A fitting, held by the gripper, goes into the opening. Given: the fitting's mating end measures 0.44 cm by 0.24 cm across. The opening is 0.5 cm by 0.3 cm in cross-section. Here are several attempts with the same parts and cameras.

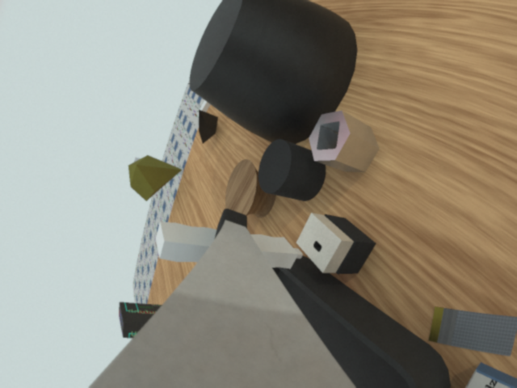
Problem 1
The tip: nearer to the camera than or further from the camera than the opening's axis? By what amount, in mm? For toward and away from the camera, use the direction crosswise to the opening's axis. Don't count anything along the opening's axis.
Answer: 1 mm nearer
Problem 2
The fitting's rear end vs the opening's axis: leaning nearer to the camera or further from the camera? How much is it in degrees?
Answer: 0.2° nearer
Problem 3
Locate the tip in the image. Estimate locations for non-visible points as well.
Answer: [299, 253]
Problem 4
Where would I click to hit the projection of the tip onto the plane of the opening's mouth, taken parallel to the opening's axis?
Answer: [318, 254]
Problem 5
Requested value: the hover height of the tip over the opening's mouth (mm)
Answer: 11

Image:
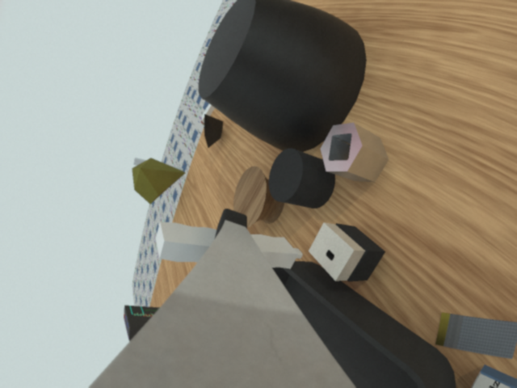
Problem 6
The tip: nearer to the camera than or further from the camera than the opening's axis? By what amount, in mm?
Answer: 0 mm
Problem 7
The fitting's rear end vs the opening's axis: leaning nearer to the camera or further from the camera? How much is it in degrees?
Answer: 0.0°
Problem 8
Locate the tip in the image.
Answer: [299, 253]
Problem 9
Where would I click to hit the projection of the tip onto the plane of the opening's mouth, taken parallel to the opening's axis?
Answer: [330, 255]
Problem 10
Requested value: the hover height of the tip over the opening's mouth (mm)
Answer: 18

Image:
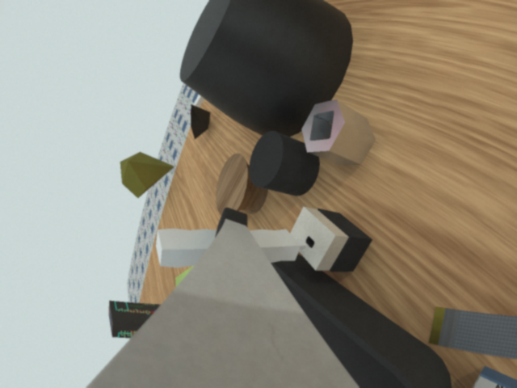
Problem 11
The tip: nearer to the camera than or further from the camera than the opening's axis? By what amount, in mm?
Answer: 0 mm
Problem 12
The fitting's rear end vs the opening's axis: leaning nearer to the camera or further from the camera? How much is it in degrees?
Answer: 4.2° further
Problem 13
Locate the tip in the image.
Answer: [303, 243]
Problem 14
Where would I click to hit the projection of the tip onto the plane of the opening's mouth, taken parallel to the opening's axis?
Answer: [308, 244]
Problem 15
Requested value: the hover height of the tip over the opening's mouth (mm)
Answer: 3

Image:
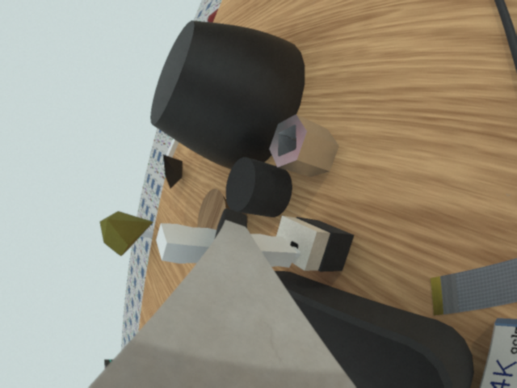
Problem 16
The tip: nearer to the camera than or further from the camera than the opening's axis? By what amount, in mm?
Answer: 2 mm nearer
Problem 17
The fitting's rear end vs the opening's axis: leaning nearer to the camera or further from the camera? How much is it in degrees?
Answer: 0.0°
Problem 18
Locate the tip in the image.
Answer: [297, 252]
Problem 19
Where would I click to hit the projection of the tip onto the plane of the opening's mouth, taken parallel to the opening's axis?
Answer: [297, 252]
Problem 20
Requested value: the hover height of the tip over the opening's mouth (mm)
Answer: 0
